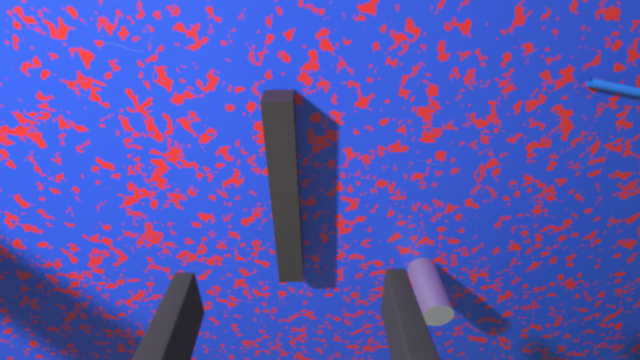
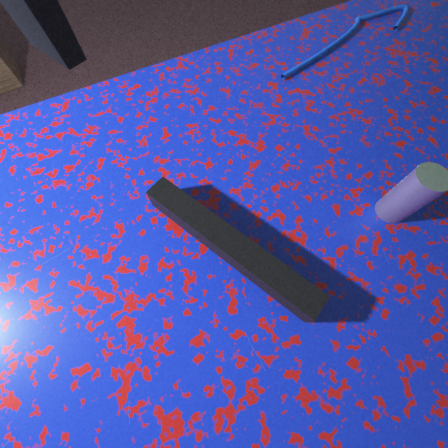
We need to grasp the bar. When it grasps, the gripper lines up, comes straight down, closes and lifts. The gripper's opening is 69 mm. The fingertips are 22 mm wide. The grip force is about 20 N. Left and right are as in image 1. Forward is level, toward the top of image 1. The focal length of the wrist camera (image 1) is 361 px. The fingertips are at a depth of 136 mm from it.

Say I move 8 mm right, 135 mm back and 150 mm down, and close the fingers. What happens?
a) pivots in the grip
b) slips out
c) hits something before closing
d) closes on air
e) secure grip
e
